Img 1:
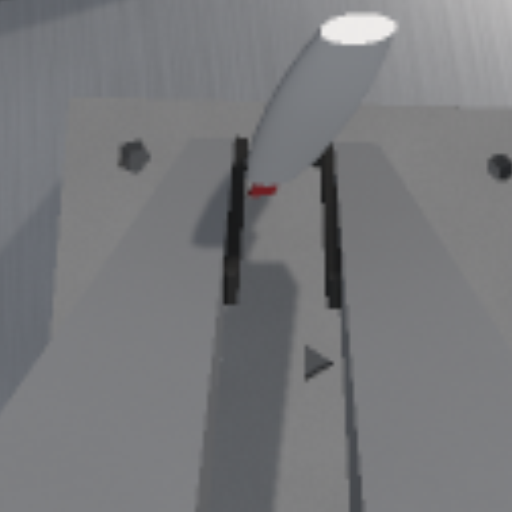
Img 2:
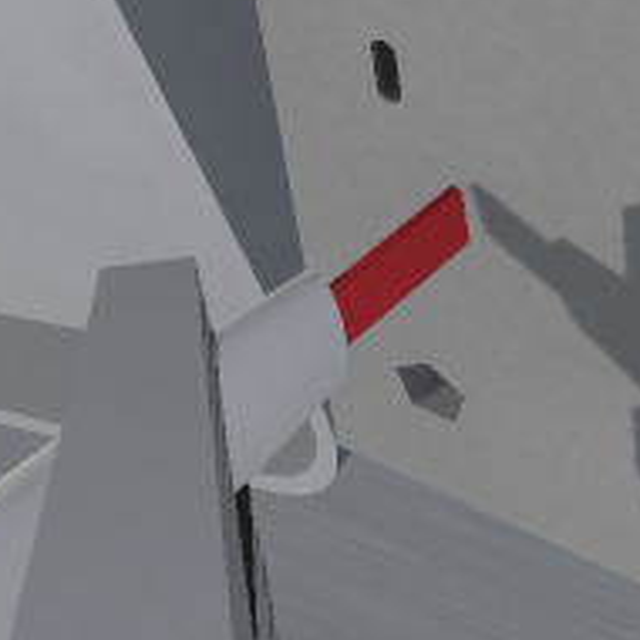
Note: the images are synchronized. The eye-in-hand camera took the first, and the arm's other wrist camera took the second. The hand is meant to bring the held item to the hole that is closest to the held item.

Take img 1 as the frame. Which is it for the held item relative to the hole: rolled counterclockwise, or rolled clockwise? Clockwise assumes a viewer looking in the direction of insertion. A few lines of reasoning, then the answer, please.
Across its leading end, its midline runs from [248, 194] to [274, 191]
Matched to the hole, that would run from [248, 192] to [274, 193]
So it's rolled about 9° counterclockwise
=> counterclockwise

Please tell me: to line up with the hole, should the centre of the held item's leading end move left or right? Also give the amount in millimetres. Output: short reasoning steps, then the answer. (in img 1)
Leading end at [261, 192], hole at [315, 161]
Gap along the axis ≈ 1.5 mm
Pushed straight in, it lands at [261, 193]
Its miss has a component of 54.8 px left
Scale that way ≈ 6.33 px/mm
Offset = 54.8 / 6.33 = 8.7 mm
=> 8.7 mm right

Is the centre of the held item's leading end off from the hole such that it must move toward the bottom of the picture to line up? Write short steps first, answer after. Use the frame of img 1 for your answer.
Leading end at [261, 192], hole at [315, 161]
Gap along the axis ≈ 1.5 mm
Pushed straight in, it lands at [261, 193]
Its miss has a component of 31.3 px toward the bottom of the picture
Scale that way ≈ 6.59 px/mm
Offset = 31.3 / 6.59 = 4.7 mm
=> no

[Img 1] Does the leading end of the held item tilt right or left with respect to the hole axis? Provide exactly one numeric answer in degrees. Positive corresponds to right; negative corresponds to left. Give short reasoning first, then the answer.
Leading end at [261, 192]
50 mm back along its center line: [312, 106]
If it were straight, that would be at [254, 160]
The difference has a component of 58.6 px right
At about 8.4 px/mm, that's 58.6 / 8.4 = 7.0 mm
Its back end leans asin(7.0 / 50) = 8° that way, so its leading end points left
=> -8

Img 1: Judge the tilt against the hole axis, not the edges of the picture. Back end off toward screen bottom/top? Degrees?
Toward screen top, 7°

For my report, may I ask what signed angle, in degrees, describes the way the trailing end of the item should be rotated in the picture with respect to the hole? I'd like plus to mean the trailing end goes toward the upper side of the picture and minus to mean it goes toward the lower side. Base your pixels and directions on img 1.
-7°
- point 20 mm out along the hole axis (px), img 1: [319, 147]
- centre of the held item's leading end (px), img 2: [459, 214]
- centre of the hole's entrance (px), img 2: [386, 71]
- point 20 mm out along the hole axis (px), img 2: [199, 294]
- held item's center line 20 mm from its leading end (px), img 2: [240, 397]
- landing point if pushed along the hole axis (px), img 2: [471, 198]
